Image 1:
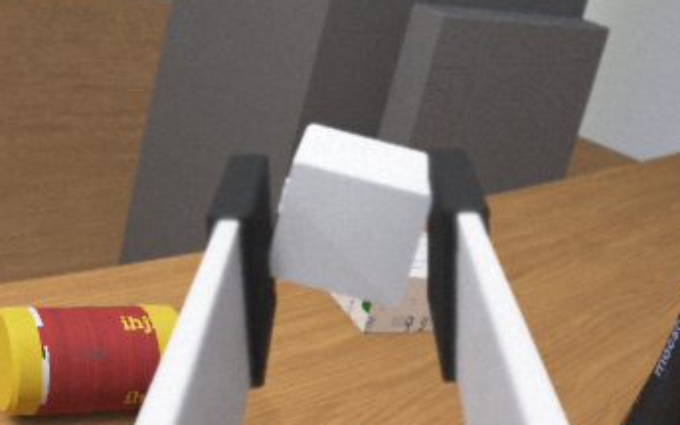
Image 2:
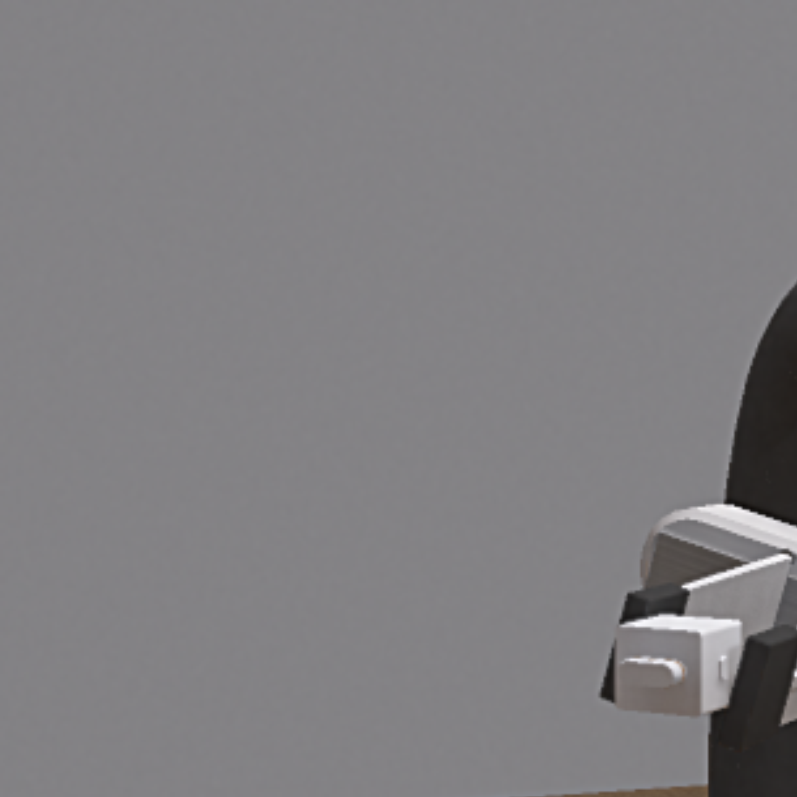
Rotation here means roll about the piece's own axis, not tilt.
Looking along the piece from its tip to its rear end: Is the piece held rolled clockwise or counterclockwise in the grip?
Counterclockwise

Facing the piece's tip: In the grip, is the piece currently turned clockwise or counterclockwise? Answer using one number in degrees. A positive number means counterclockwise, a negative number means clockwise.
16

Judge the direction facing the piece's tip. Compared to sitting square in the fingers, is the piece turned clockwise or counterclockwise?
Counterclockwise

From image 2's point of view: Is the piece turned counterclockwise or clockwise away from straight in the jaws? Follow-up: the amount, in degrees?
16 deg counterclockwise
